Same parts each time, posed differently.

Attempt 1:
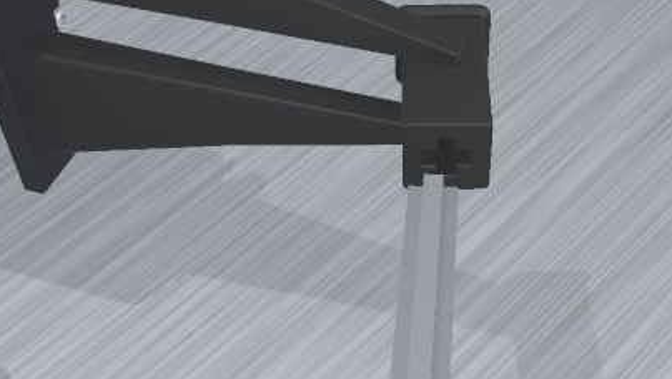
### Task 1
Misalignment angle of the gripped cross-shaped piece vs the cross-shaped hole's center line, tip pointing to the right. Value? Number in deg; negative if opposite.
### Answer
+3.5
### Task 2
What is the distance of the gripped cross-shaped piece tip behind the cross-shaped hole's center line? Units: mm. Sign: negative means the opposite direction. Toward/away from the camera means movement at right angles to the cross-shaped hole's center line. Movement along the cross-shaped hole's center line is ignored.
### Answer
-0.2
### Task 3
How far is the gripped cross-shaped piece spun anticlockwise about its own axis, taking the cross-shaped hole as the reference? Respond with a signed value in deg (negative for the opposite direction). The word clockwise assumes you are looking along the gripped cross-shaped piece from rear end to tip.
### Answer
-0.2
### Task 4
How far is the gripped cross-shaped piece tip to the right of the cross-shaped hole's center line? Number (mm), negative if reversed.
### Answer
-2.7
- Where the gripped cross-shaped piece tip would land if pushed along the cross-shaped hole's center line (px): (432, 158)

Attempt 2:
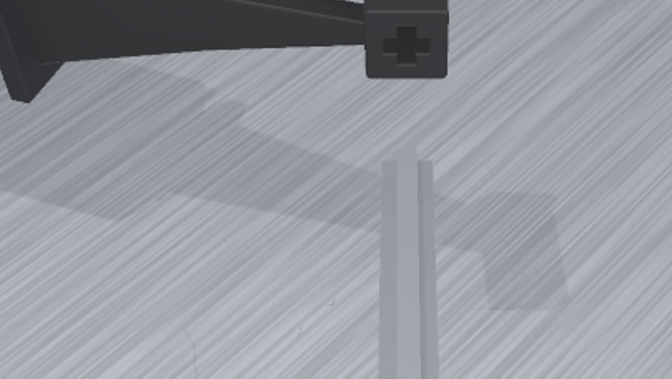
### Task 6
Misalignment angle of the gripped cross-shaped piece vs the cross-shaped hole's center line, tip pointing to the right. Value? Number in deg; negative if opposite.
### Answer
0.0
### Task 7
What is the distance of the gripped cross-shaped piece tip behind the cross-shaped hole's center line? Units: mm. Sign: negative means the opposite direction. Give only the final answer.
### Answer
0.0
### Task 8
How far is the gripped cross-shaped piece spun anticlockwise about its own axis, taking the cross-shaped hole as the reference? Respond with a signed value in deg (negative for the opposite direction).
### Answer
0.0
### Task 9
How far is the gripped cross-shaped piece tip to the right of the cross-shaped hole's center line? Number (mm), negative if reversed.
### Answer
0.0
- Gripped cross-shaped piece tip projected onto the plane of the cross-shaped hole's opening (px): (406, 46)

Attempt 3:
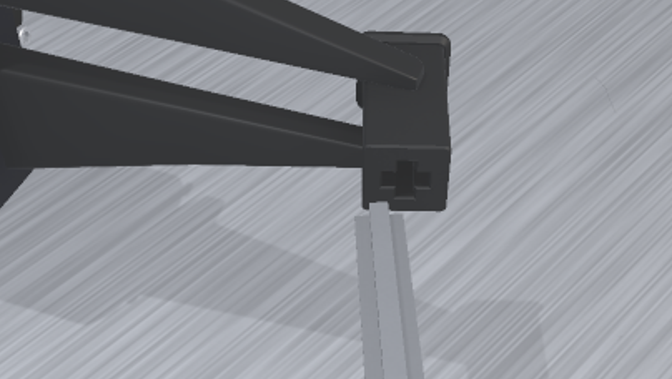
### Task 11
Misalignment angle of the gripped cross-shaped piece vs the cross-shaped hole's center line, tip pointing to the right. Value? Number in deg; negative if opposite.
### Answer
-3.3
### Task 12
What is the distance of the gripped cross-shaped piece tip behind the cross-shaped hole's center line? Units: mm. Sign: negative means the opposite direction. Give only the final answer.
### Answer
+1.3
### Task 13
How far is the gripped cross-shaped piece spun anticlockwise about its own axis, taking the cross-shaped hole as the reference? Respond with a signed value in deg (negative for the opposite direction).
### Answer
+2.7
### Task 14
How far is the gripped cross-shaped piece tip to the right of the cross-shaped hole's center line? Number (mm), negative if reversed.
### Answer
-5.0
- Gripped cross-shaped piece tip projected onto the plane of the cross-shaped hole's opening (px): (379, 186)

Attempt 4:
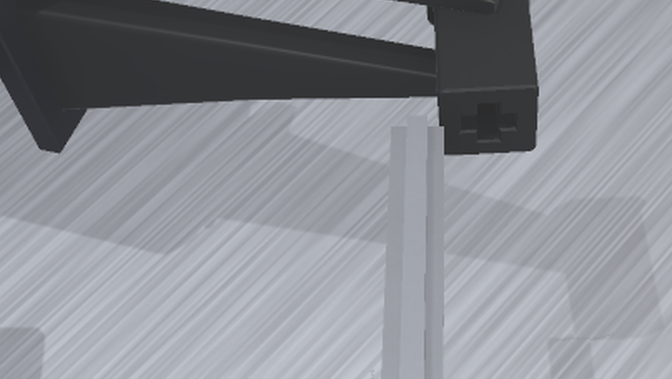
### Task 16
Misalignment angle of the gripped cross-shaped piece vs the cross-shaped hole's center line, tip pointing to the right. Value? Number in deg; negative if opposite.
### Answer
+2.1
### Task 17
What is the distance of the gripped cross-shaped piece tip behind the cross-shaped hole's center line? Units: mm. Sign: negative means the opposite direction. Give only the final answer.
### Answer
+1.2
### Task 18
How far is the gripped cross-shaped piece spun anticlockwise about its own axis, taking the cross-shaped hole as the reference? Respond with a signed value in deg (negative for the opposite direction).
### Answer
-2.4
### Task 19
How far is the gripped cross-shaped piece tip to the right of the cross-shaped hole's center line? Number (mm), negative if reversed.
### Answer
-11.7
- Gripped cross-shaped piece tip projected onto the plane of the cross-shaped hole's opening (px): (417, 131)

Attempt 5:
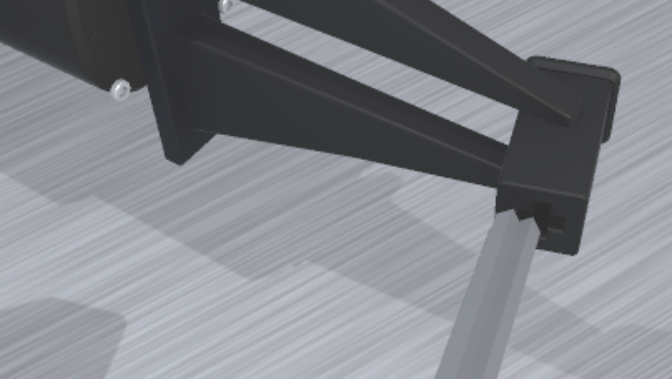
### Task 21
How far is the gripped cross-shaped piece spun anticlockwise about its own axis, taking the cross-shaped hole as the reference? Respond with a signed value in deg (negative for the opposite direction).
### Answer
+30.5
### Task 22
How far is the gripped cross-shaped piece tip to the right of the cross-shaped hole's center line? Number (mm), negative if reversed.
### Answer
-3.6
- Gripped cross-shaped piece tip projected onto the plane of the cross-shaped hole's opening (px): (518, 216)

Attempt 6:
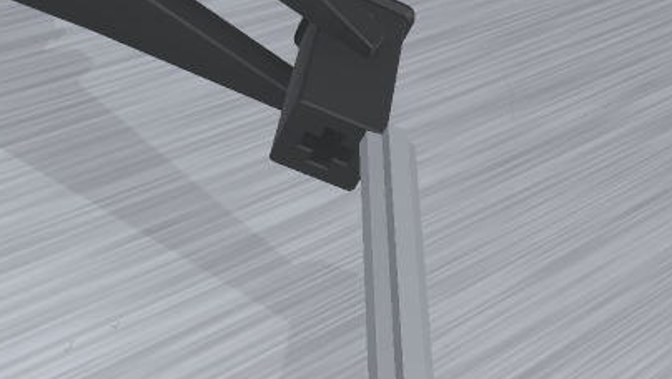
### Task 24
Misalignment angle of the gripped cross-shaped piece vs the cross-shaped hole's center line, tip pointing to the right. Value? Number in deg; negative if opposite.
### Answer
-9.8
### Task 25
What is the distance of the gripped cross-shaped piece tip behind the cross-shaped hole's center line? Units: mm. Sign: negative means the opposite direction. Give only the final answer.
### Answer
-5.9
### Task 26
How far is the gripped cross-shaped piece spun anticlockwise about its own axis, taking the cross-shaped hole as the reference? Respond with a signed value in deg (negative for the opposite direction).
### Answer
+0.4
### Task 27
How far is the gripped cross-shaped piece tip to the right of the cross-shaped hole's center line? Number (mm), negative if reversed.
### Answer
+9.9
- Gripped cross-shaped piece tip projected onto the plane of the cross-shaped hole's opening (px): (388, 136)

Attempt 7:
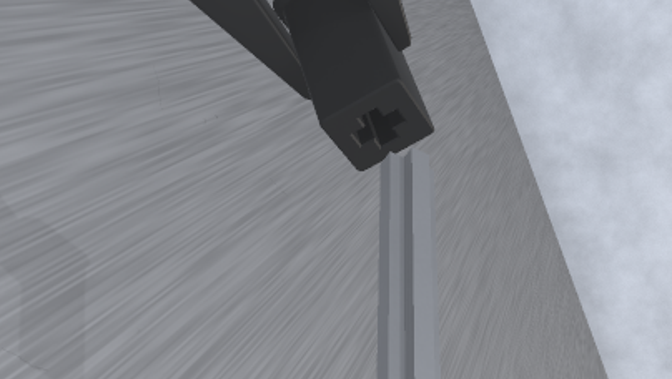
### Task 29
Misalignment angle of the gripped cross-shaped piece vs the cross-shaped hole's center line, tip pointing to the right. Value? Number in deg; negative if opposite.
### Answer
+13.9
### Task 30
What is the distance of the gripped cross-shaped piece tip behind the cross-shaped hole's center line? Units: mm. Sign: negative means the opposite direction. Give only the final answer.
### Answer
+1.5
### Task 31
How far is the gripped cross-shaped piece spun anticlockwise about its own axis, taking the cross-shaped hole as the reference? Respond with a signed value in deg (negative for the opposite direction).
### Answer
+33.5
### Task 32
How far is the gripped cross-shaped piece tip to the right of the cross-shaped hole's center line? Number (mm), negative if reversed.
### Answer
+2.2
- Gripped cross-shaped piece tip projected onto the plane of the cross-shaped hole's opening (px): (392, 129)
